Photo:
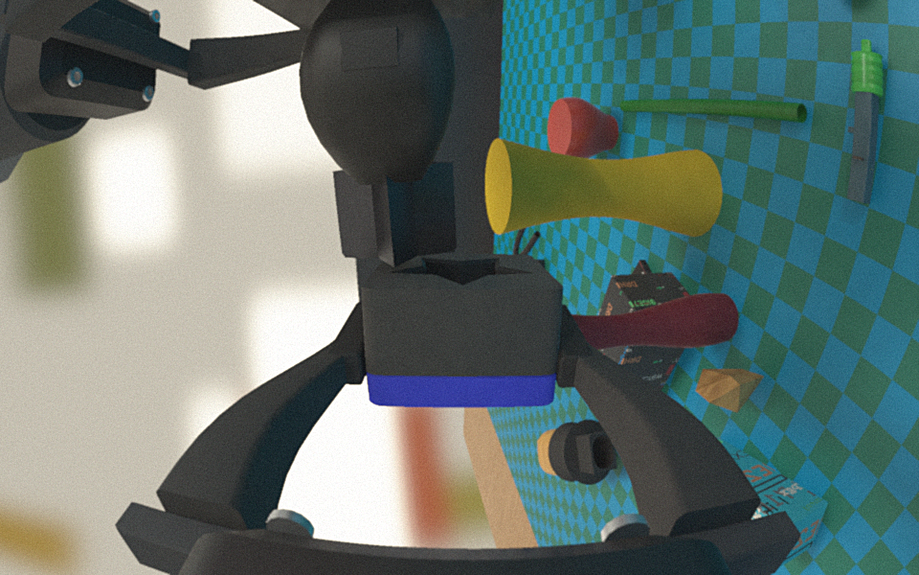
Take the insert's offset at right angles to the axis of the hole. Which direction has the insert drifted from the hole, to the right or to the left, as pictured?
It has drifted to the left.

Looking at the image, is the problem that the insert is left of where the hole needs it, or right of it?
It's left of it.

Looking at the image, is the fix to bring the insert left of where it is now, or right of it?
The fix is to bring it right.

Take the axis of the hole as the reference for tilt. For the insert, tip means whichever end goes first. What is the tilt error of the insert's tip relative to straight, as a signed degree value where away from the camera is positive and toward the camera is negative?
+7.6°

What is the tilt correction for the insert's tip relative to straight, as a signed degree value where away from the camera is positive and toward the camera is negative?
-7.6°

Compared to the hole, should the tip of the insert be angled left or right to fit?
Left.

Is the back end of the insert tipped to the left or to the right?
left

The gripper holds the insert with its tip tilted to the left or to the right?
The tip is tilted to the right.
